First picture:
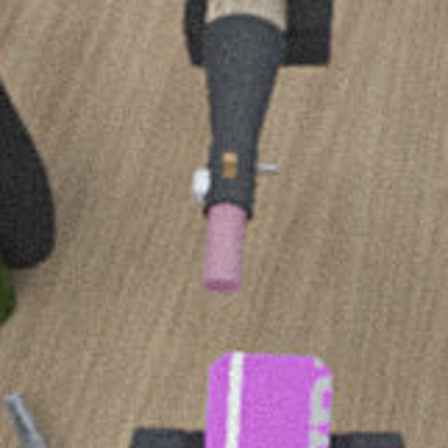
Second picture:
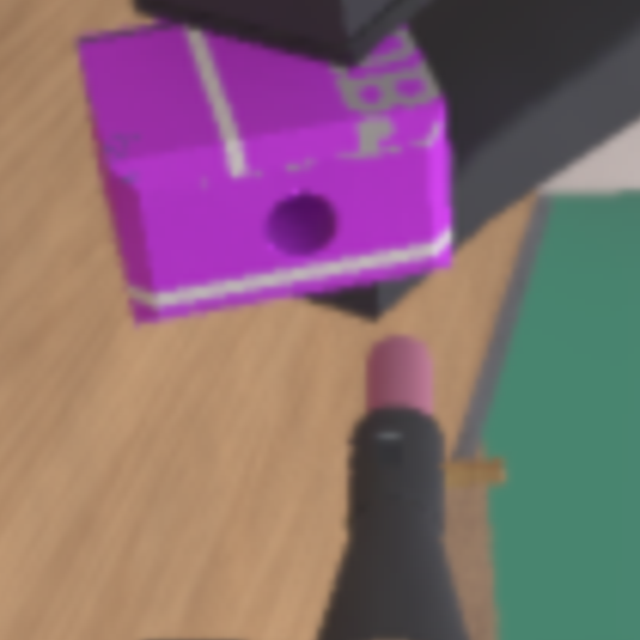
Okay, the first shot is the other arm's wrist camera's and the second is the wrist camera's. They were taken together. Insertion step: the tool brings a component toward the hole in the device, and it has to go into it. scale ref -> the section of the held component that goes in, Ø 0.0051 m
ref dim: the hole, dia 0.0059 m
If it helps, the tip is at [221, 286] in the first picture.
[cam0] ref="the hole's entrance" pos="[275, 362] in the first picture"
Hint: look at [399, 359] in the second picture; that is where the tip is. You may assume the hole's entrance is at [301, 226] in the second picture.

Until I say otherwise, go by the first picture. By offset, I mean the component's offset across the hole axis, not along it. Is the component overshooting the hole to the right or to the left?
left
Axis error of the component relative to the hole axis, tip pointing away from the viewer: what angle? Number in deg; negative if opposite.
-14
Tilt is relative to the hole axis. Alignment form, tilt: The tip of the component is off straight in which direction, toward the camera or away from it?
The tip is off straight by 14° toward the camera.
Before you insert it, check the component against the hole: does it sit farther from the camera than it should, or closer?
Closer
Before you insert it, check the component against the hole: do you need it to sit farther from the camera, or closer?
Farther
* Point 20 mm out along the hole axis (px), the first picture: [283, 221]
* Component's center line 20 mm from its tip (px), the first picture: [233, 155]
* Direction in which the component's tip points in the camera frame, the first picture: [-0.08, 0.95, -0.31]
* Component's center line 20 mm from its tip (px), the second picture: [395, 520]
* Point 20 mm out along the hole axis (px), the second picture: [354, 367]
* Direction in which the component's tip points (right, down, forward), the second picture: [0.04, -0.67, 0.75]
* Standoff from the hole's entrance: 10 mm
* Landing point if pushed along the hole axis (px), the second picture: [372, 294]
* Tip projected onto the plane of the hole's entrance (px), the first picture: [216, 356]
